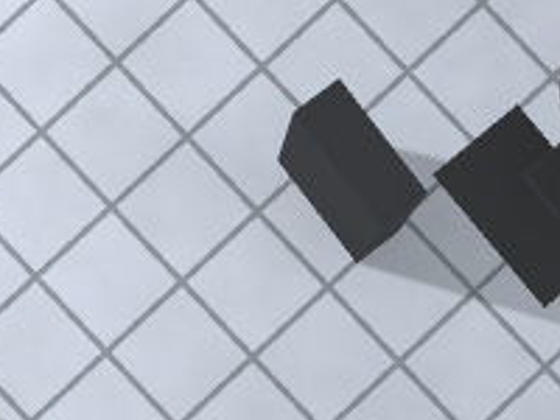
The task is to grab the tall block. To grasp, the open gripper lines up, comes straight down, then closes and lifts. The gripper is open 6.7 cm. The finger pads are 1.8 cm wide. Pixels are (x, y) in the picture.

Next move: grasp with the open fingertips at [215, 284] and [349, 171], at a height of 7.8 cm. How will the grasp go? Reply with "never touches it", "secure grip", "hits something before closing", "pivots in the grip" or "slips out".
hits something before closing
